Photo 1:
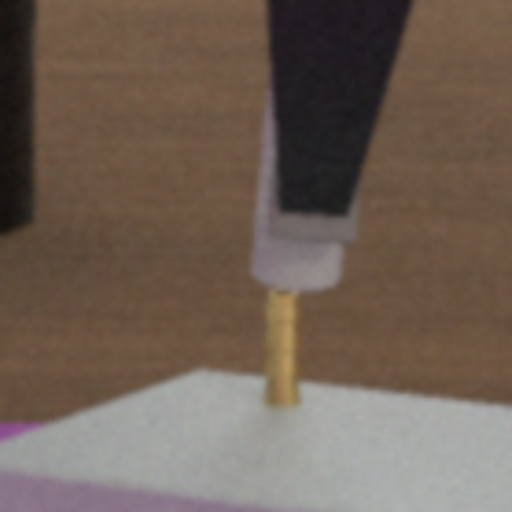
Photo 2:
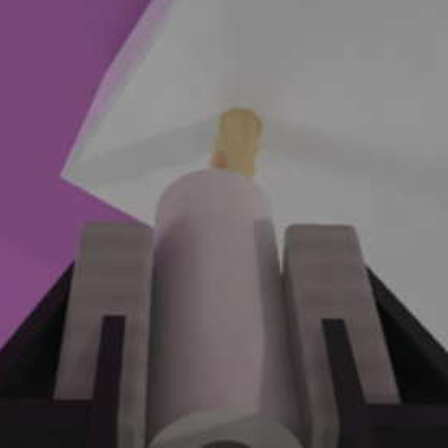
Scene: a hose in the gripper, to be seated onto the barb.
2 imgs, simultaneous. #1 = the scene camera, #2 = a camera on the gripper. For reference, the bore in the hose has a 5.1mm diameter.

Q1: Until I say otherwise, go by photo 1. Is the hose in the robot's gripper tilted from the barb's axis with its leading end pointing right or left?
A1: left
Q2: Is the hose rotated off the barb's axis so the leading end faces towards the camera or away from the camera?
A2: away
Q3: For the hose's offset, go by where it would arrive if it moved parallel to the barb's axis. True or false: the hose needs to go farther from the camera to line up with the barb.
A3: False
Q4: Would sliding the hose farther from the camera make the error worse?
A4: Yes
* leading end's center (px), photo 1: (295, 276)
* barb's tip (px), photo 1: (283, 292)
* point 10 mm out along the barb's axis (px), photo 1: (285, 209)
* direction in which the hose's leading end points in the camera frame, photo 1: [-0.04, 0.91, 0.41]
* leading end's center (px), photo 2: (213, 215)
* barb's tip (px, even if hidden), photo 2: (223, 214)
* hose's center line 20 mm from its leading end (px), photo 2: (221, 397)
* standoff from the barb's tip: 0.18 cm
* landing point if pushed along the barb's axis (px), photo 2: (216, 202)
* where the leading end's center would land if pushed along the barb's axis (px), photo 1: (294, 291)
